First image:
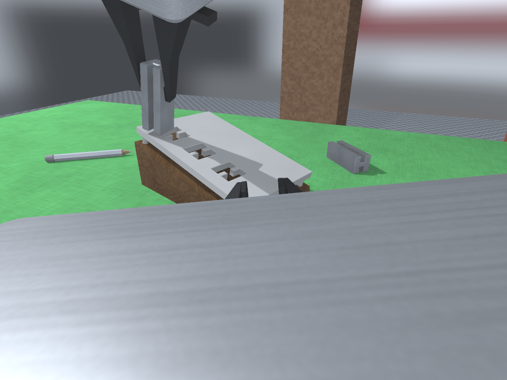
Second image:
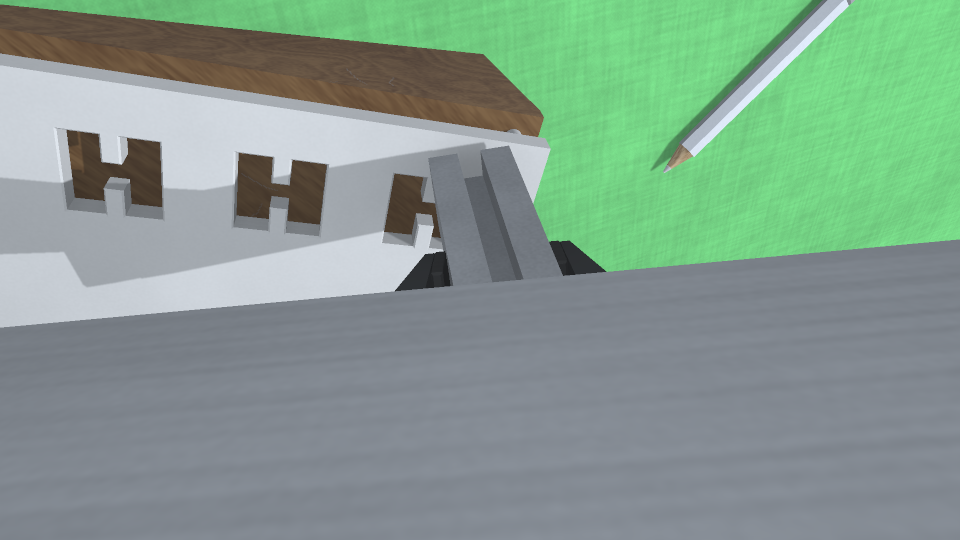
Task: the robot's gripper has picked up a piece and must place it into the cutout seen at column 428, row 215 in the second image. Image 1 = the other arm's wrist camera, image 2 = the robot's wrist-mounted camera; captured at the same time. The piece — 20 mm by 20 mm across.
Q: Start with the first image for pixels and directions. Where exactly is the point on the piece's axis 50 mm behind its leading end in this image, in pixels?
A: (158, 75)
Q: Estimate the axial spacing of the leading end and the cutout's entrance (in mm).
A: 3.1 mm
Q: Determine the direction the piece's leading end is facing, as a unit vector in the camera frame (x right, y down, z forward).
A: [-0.17, 0.80, 0.58]
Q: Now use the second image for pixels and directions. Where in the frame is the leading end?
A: (472, 185)
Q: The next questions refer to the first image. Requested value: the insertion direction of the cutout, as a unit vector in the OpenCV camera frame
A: [-0.17, 0.80, 0.58]
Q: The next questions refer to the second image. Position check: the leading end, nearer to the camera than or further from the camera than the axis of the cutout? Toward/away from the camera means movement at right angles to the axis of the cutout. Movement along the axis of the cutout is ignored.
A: Nearer
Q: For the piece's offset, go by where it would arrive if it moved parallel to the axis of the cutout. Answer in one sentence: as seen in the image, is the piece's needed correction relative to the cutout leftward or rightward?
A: Its needed correction is leftward.
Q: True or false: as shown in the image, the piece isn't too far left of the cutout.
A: True
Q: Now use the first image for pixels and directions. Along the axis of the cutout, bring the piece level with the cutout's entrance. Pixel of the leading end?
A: (158, 132)
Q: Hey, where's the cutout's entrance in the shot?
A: (174, 133)
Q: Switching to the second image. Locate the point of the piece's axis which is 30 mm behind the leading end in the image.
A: (491, 252)
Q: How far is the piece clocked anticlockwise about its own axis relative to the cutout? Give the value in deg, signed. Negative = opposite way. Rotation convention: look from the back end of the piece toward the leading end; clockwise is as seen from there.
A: 19
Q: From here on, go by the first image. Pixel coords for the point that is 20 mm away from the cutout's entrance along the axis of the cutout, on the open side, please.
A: (175, 113)
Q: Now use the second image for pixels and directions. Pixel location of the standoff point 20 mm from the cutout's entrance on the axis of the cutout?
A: (435, 259)
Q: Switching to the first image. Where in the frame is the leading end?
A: (158, 129)
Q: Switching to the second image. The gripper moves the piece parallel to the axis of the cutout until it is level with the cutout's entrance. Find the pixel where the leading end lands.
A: (470, 179)
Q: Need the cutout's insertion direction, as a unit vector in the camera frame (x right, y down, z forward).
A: [-0.15, -0.59, 0.79]
